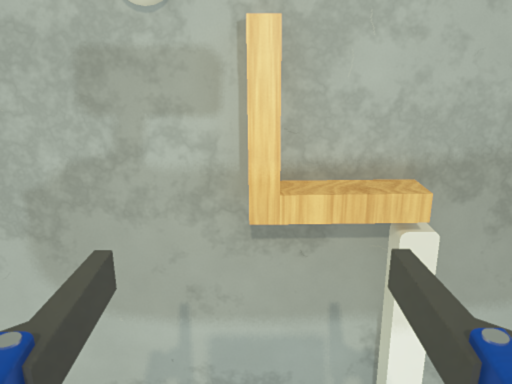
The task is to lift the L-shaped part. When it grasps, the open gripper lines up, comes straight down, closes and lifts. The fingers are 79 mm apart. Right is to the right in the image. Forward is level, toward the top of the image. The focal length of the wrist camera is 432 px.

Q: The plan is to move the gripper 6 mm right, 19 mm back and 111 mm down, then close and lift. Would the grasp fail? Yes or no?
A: Yes

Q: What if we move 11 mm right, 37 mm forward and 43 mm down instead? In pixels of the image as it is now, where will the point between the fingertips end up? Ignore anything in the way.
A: (281, 119)

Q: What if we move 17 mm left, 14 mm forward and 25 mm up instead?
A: (177, 267)
